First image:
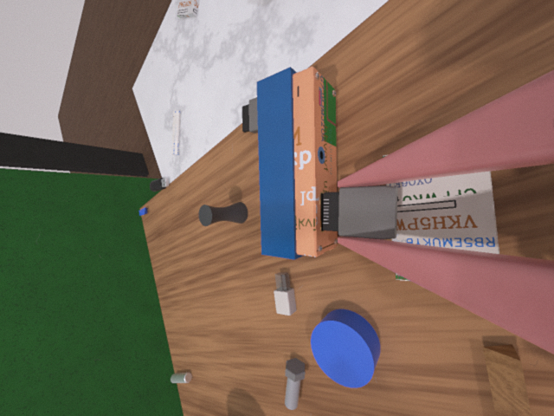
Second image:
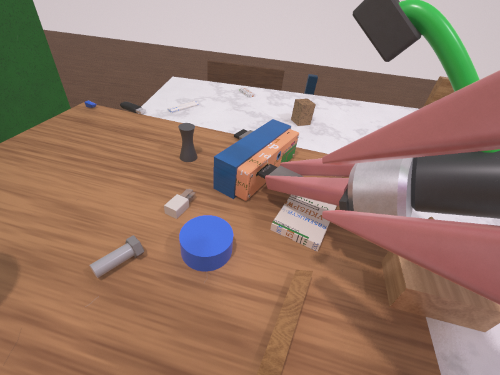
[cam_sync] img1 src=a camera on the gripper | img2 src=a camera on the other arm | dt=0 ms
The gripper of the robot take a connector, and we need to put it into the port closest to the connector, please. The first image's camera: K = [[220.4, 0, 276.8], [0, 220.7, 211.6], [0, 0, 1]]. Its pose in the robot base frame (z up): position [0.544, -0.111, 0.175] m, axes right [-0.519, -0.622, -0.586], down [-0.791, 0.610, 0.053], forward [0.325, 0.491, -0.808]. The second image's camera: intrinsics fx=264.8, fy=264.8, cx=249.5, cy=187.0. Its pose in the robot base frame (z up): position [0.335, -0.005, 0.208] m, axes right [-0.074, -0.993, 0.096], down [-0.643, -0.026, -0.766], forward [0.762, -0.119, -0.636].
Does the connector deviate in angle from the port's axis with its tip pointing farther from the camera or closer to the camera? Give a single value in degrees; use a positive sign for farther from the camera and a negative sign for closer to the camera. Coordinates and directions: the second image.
0
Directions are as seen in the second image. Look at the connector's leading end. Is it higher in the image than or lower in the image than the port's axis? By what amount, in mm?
higher, 1 mm
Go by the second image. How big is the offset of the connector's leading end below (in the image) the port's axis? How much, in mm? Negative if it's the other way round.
-1
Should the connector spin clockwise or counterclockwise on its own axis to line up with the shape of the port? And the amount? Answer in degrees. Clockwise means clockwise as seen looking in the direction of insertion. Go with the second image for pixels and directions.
counterclockwise, 3°
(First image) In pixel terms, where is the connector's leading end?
[324, 211]
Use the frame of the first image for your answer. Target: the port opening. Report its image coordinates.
[322, 212]
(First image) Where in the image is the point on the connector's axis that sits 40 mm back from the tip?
[388, 212]
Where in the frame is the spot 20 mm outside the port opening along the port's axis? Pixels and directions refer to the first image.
[351, 212]
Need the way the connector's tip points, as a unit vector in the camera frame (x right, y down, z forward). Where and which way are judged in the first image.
[-0.82, -0.02, 0.58]
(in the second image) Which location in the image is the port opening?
[262, 169]
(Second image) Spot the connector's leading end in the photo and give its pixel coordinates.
[264, 169]
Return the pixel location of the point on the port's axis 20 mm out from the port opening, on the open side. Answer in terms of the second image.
[277, 176]
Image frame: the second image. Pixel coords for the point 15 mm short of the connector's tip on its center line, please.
[275, 174]
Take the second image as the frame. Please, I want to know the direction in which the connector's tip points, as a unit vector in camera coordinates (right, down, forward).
[-0.82, -0.43, 0.38]
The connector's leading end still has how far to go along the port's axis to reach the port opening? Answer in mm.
2 mm
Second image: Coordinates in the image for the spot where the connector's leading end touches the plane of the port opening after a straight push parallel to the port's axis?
[262, 168]
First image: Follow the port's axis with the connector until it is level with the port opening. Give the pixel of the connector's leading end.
[321, 211]
